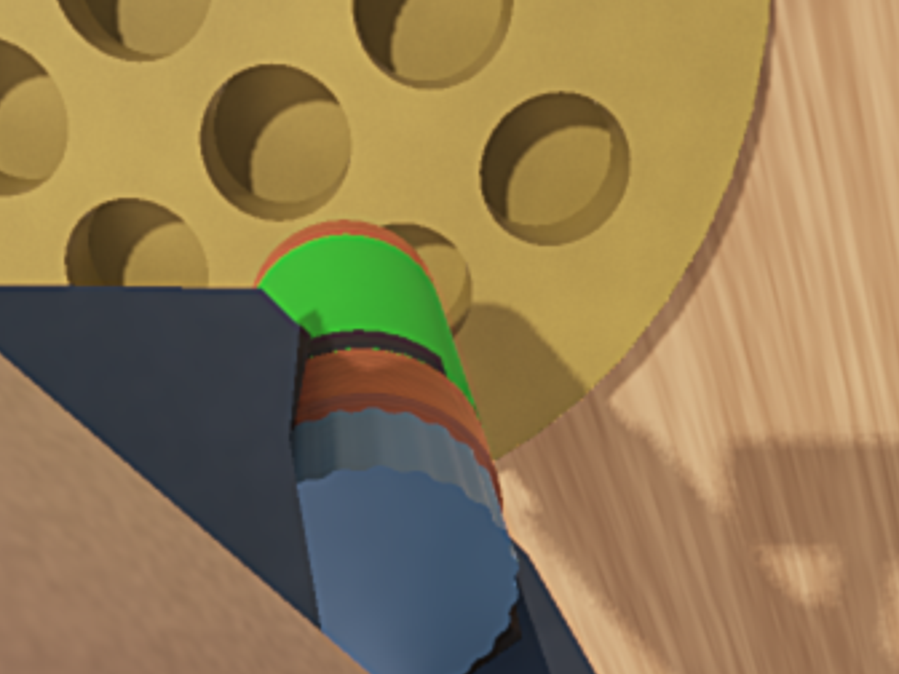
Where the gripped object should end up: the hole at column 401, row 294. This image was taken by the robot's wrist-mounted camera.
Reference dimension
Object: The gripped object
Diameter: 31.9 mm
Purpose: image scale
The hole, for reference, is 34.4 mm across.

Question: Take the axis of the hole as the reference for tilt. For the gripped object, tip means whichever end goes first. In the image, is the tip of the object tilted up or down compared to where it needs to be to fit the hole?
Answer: up

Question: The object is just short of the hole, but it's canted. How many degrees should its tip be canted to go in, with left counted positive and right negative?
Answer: -4°

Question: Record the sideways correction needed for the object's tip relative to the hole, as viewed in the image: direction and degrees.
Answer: Right, 4°

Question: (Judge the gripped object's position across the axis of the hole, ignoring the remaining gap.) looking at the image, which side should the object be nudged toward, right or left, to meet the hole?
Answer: right

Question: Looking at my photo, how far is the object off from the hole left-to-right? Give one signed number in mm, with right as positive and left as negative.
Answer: -11.5 mm

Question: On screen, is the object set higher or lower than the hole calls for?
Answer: higher

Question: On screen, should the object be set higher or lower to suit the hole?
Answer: lower
